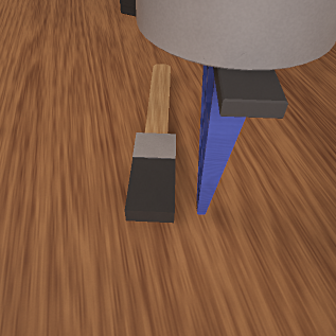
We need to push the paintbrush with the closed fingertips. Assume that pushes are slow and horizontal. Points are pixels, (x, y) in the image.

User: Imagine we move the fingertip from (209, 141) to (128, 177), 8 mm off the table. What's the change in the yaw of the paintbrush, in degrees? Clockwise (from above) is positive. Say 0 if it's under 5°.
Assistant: 19
